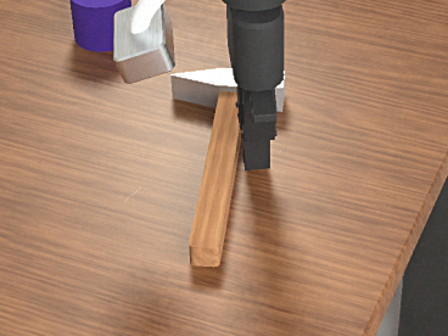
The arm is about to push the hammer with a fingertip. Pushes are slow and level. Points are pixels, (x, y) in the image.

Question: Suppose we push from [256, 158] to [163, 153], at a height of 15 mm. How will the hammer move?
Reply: It slides, and turns clockwise by about 35° (seen from above).
